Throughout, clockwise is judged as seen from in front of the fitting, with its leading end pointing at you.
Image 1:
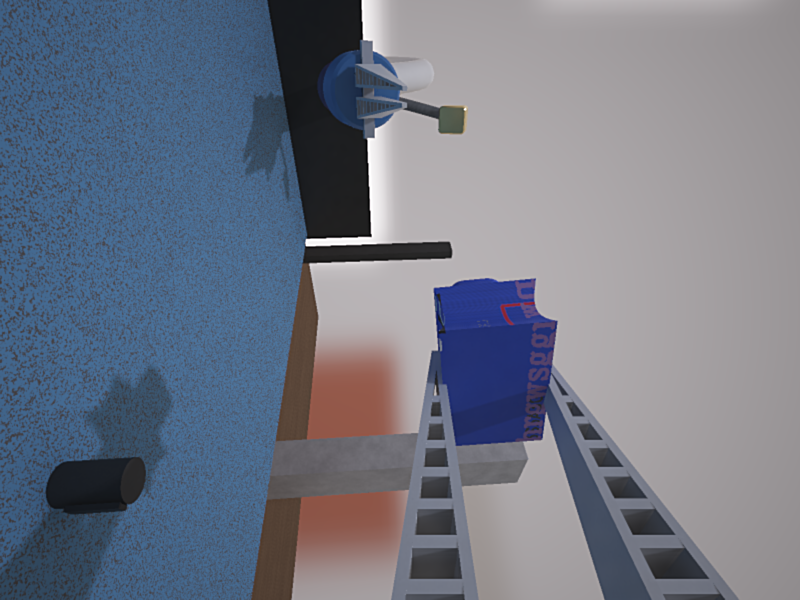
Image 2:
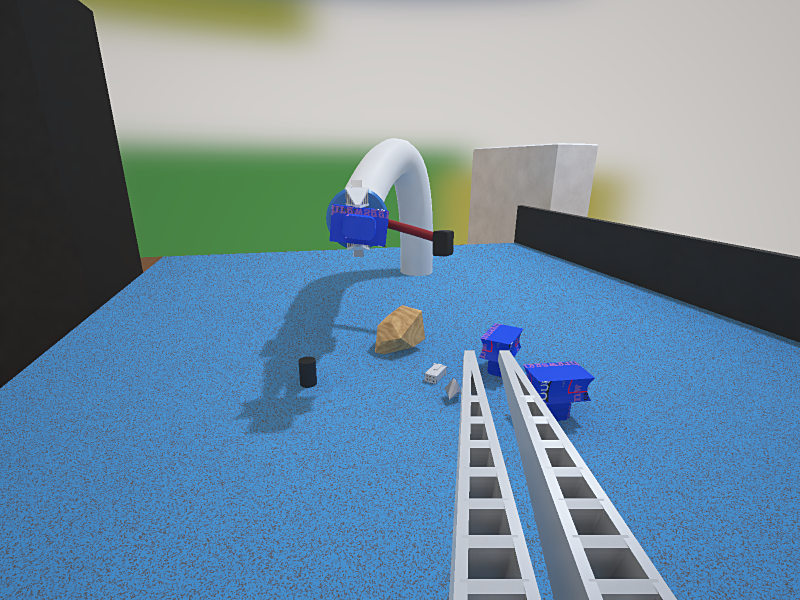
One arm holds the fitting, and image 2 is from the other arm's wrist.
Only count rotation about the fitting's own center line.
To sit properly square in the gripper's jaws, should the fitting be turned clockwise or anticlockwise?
anticlockwise
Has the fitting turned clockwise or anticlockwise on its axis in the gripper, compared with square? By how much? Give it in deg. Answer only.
clockwise, 6.3°
